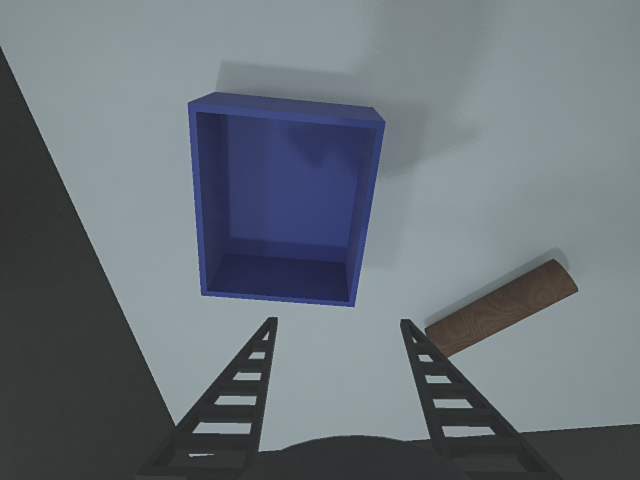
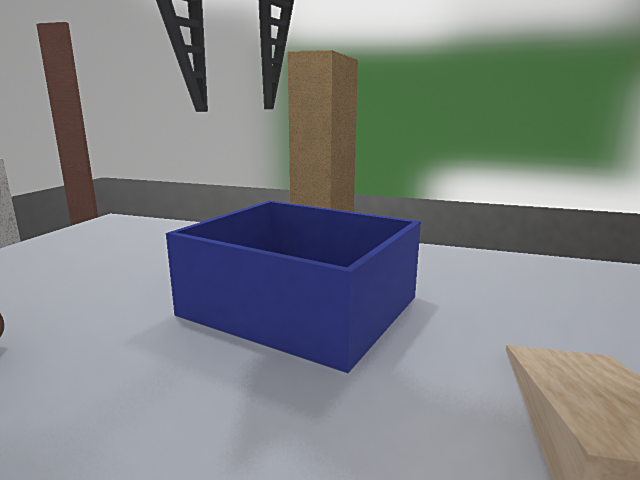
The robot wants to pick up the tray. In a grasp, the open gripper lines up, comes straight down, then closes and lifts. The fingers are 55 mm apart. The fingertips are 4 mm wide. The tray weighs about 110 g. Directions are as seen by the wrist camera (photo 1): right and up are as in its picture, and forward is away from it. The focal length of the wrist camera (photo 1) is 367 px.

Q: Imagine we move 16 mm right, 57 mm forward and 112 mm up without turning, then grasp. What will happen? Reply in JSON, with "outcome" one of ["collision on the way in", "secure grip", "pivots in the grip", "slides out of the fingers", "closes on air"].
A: {"outcome": "collision on the way in"}

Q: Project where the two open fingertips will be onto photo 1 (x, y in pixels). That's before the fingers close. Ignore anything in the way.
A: (315, 113) and (406, 115)

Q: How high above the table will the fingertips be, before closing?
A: 21 mm

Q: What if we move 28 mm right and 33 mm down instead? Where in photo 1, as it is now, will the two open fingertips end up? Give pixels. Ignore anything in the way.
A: (339, 394) and (462, 396)

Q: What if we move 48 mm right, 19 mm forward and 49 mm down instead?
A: (378, 409) and (487, 410)

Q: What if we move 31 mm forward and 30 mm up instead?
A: (284, 251) and (387, 253)

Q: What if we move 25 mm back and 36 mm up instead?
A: (270, 240) and (414, 243)
